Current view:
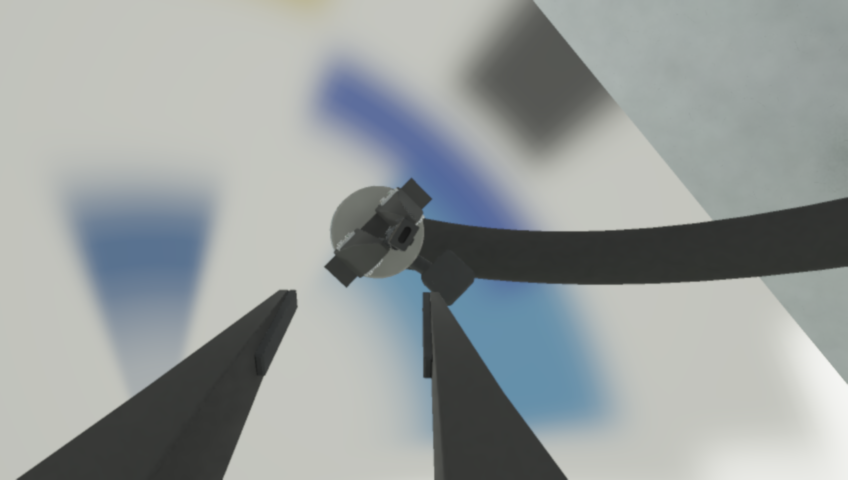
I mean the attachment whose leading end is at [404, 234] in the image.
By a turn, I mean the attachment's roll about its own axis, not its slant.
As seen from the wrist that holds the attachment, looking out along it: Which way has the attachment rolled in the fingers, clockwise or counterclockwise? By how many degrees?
clockwise, 13°
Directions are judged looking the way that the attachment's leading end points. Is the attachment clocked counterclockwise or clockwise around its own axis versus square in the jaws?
clockwise
